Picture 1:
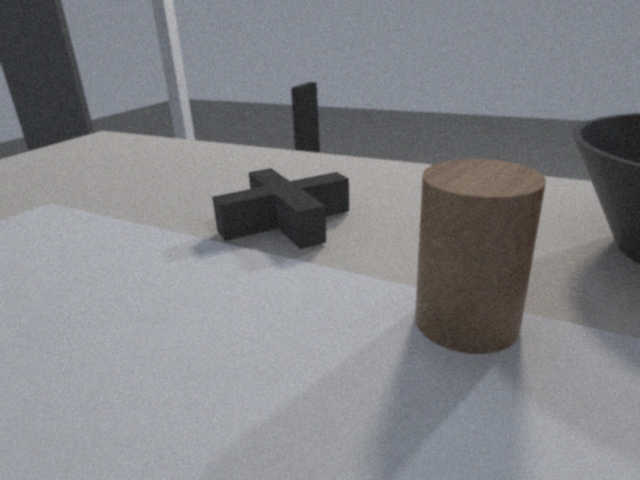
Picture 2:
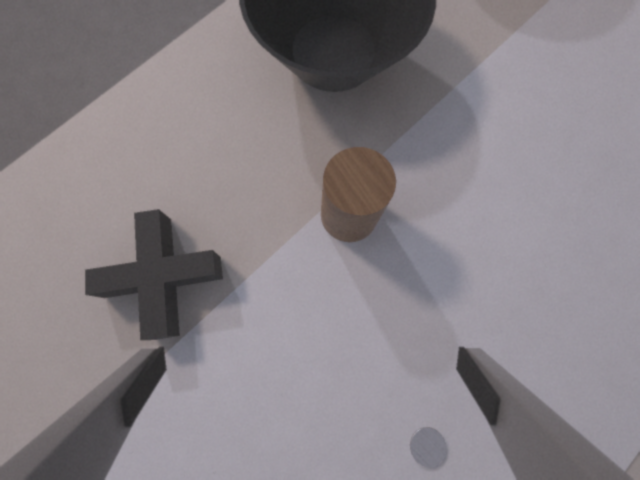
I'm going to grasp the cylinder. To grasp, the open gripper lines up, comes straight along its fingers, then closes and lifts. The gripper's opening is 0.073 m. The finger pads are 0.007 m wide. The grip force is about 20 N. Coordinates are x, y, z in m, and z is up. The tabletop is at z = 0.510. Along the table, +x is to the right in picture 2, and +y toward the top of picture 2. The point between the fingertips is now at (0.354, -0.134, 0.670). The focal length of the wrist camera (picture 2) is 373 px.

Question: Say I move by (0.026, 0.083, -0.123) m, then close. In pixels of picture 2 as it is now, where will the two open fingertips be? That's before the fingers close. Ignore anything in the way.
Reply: (296, 207) and (412, 207)

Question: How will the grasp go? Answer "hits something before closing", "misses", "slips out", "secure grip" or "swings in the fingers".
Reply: secure grip
